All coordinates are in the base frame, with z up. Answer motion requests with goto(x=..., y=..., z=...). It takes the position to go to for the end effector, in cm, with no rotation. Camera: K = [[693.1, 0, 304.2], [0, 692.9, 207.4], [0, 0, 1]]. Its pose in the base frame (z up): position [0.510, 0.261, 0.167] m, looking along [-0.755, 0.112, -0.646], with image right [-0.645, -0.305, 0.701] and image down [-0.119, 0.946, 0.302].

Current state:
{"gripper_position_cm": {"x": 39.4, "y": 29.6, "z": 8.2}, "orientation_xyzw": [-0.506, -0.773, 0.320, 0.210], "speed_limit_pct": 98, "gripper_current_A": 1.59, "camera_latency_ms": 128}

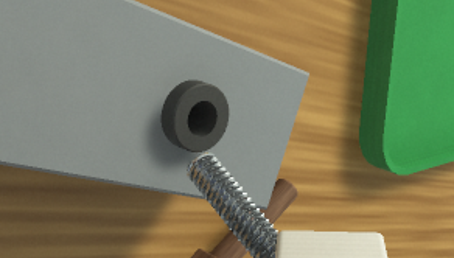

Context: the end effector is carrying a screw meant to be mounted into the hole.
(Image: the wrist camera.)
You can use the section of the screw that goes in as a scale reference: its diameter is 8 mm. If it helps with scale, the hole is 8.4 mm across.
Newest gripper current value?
1.59 A
